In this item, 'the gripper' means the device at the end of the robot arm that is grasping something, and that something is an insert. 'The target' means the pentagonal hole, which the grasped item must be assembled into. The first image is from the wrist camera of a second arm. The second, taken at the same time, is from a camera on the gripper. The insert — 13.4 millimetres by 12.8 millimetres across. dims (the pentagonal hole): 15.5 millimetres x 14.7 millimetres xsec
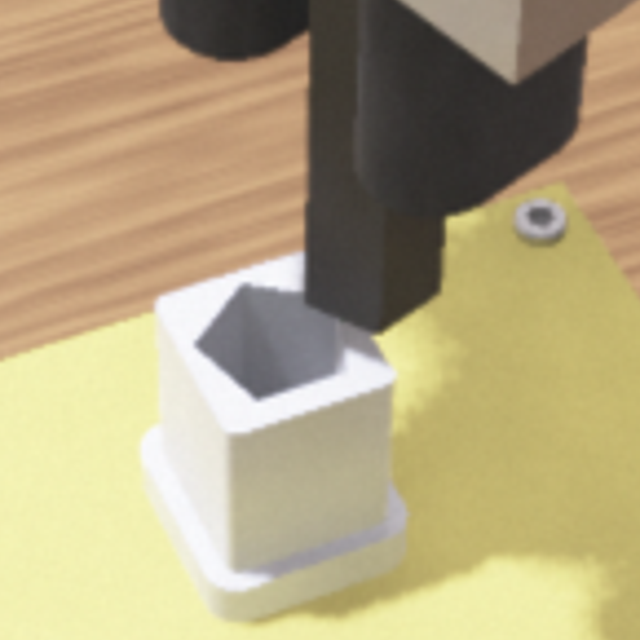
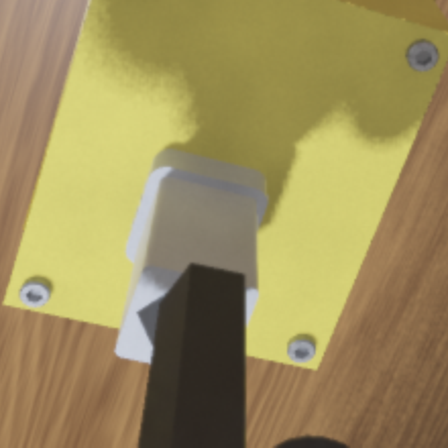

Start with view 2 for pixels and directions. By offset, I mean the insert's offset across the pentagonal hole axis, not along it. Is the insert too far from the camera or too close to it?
Too close to the camera, by 9.2 mm.
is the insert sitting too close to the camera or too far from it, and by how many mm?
too close to the camera, 9.2 mm
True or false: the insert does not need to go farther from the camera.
False
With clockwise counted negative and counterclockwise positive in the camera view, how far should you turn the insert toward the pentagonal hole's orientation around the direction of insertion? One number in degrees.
-19°
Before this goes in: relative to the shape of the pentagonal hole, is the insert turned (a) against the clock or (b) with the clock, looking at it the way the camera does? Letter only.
a
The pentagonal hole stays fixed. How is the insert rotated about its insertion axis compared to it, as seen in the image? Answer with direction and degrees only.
counterclockwise 19 degrees
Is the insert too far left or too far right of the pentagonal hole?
right
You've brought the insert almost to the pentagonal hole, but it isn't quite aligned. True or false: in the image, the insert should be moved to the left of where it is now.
True
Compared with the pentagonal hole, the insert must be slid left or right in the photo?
Left
